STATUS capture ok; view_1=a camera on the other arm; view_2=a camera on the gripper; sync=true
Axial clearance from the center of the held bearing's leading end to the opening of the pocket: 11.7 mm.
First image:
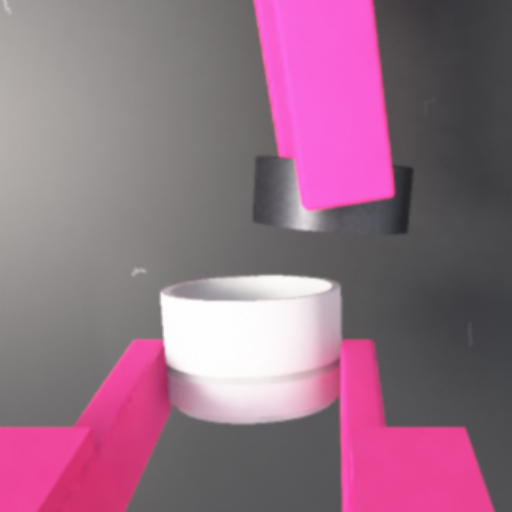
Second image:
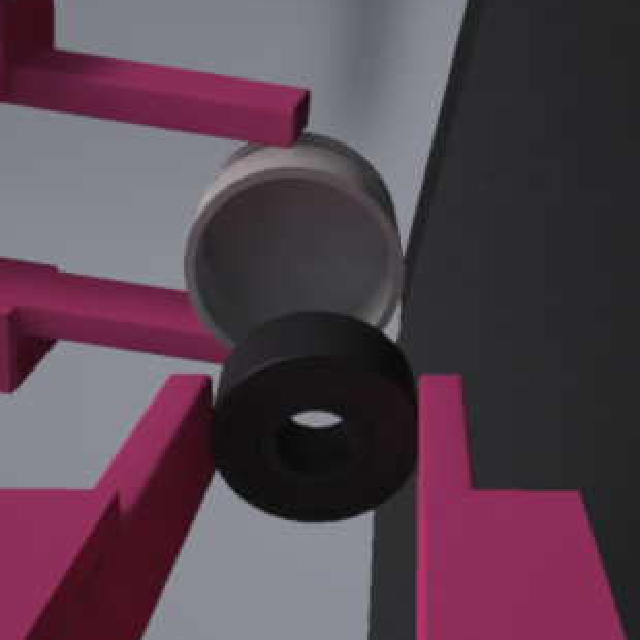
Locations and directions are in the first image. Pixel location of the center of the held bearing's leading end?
[330, 226]
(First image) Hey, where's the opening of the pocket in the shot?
[251, 287]
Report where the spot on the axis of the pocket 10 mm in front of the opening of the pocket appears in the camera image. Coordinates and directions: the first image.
[249, 238]
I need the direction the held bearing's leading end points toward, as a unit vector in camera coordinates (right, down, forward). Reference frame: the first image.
[-0.07, 0.97, 0.23]
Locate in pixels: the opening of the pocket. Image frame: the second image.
[294, 273]
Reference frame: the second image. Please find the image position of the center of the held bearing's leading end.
[317, 396]
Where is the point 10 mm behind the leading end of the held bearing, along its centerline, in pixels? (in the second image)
[316, 432]
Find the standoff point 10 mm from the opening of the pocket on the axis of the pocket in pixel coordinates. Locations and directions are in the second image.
[292, 297]
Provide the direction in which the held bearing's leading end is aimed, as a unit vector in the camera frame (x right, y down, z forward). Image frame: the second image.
[-0.06, -0.54, 0.84]
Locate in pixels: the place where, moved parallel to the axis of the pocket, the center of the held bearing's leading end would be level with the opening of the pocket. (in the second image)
[318, 364]
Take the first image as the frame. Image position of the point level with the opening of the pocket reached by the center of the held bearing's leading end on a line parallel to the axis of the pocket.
[331, 281]
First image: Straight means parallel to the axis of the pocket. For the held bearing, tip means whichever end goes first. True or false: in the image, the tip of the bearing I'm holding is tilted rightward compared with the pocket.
False
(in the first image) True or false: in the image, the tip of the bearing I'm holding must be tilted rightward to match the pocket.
True
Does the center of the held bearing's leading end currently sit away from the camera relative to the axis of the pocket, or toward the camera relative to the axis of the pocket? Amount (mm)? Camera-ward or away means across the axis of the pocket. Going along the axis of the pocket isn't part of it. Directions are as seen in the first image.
4.6 mm away
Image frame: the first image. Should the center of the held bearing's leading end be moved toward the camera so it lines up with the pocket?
Yes
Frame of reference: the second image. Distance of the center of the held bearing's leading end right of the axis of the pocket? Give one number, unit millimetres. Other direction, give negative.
+4.9
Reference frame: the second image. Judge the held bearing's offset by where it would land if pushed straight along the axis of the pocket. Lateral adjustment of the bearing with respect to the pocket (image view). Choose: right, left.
Left
